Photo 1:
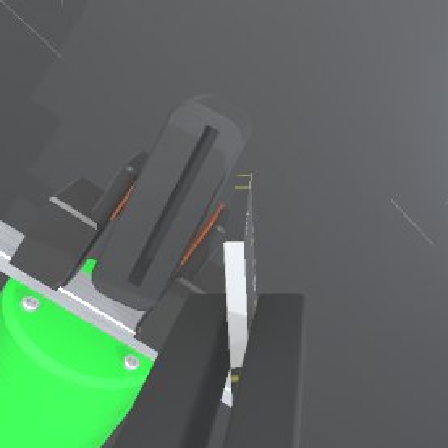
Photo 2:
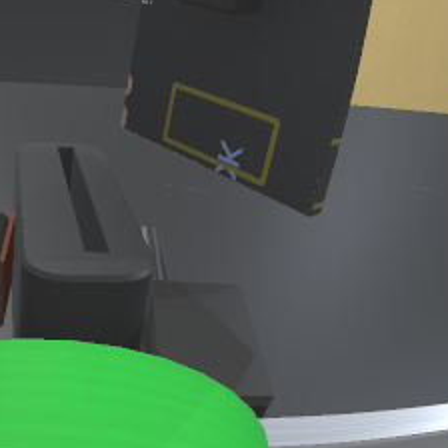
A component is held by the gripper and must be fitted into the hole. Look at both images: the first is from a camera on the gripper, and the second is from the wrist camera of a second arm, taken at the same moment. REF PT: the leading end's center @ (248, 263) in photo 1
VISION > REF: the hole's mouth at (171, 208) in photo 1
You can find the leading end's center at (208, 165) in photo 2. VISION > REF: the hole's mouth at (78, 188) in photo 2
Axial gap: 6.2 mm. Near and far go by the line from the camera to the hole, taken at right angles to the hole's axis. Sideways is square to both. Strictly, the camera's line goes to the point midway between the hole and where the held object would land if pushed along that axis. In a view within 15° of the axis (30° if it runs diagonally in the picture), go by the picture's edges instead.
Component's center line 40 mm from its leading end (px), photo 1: (241, 346)

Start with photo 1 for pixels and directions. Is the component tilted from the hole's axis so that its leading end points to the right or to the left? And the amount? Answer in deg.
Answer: Left, 4 deg

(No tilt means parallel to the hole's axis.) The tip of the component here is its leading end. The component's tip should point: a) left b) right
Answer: b
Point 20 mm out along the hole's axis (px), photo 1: (151, 232)
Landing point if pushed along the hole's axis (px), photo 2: (203, 195)
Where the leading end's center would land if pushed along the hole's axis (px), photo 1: (250, 255)
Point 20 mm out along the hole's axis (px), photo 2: (86, 85)

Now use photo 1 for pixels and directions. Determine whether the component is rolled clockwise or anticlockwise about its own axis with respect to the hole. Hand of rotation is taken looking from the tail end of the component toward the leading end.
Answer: Anticlockwise

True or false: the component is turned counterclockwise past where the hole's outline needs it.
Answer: True
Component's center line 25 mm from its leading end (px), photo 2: (235, 37)

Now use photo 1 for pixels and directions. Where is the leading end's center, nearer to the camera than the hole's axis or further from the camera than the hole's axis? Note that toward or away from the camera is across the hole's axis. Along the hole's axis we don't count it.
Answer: Further

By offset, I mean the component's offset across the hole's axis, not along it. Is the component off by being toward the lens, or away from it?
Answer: Away from the lens, 2 mm.
